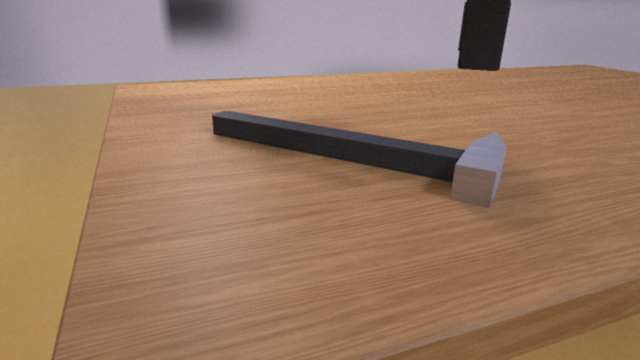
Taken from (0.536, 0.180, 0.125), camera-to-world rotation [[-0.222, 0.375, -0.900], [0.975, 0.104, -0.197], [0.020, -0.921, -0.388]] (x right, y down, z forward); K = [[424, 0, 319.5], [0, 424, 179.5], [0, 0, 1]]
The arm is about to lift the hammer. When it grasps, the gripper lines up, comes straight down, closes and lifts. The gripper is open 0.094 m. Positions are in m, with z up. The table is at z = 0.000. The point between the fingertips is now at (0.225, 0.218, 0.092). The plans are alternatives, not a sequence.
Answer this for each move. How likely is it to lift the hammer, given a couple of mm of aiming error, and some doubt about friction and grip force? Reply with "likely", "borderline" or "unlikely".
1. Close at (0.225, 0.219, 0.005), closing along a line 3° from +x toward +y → likely
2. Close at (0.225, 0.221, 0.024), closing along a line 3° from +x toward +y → unlikely
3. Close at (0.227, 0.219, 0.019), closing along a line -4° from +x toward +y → borderline
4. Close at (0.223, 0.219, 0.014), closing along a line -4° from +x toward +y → likely
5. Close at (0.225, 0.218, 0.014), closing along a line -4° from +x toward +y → likely
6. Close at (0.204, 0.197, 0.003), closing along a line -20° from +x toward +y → likely
